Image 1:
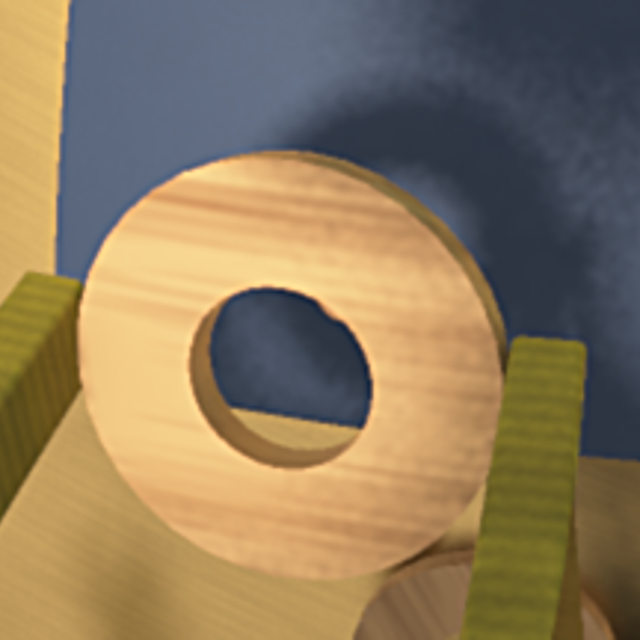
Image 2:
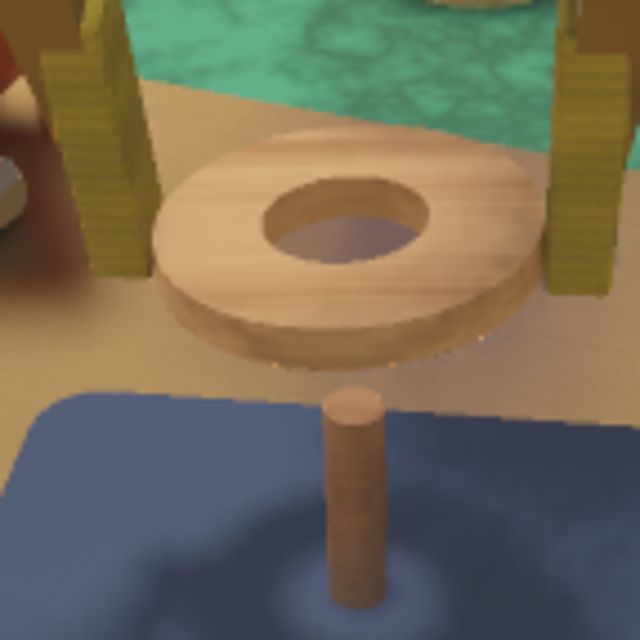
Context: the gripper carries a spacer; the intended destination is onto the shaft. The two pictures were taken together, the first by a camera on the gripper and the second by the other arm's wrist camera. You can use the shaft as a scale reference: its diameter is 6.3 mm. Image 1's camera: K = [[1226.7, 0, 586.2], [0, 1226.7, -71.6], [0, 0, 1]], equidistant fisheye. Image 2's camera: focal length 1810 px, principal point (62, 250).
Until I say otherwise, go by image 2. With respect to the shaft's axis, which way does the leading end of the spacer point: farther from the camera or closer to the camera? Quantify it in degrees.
0 degrees
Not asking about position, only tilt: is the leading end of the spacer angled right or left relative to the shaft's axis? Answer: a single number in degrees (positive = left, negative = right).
-3
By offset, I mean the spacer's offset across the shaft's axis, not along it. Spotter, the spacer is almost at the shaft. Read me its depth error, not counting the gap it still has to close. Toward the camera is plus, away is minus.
+1.7 mm
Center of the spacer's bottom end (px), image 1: (296, 363)
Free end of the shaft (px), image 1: (345, 291)
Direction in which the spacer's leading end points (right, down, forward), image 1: [0.08, 0.04, 1.00]
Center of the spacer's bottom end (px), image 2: (348, 260)
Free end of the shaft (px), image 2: (353, 402)
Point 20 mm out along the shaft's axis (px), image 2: (350, 234)
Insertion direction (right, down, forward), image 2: [0.10, 0.84, 0.53]
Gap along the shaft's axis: 18.2 mm
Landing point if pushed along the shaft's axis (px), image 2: (351, 412)
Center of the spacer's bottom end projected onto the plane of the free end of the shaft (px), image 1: (343, 308)
